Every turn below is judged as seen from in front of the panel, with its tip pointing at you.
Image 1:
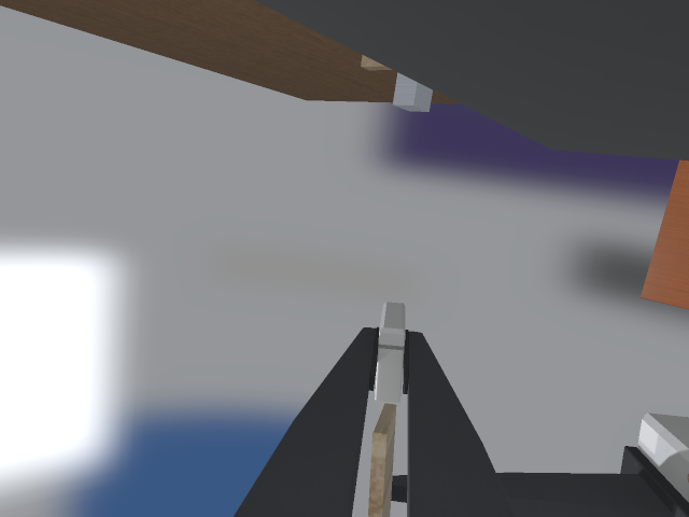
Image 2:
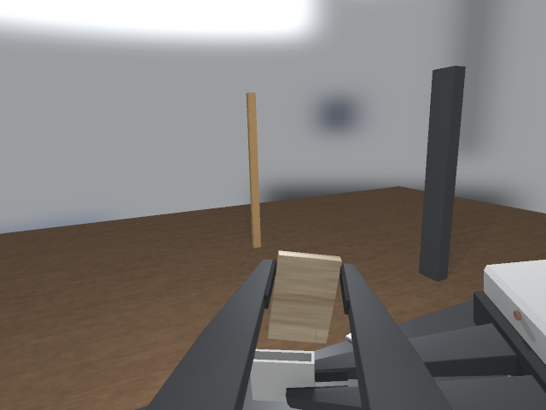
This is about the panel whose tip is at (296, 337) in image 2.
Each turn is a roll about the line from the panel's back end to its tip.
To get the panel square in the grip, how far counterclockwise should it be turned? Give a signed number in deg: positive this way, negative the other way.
+6

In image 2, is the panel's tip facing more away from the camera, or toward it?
away

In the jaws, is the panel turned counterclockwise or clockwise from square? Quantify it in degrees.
clockwise, 6°
